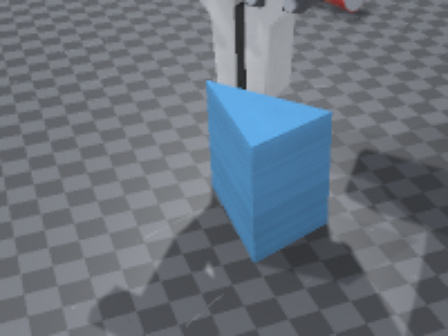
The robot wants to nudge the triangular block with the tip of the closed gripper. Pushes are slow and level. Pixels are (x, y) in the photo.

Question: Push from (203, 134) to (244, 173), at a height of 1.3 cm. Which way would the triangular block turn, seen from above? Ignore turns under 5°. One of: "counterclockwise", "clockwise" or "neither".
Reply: counterclockwise
